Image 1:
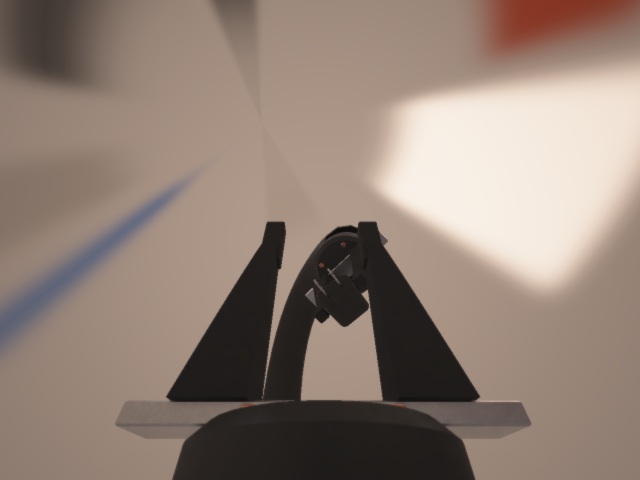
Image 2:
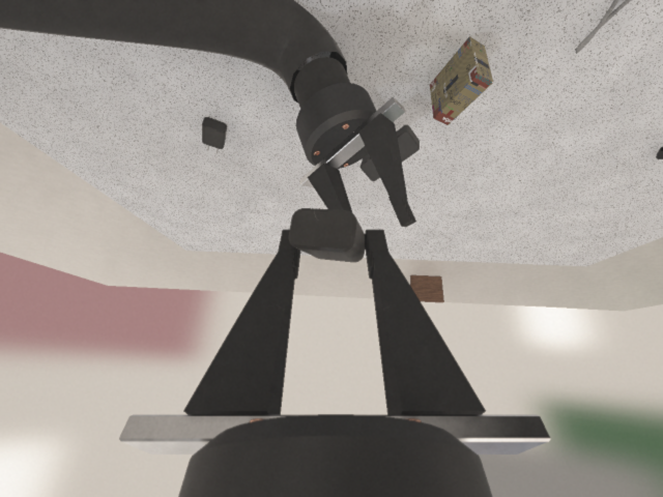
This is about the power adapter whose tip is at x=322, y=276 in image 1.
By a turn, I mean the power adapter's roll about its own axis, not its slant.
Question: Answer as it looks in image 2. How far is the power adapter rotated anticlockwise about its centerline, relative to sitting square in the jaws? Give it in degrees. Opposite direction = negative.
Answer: -8
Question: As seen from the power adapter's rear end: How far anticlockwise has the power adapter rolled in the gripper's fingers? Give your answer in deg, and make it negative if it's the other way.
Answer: -8
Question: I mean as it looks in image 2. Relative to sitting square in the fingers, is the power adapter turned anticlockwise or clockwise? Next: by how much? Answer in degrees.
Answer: Clockwise, 8°
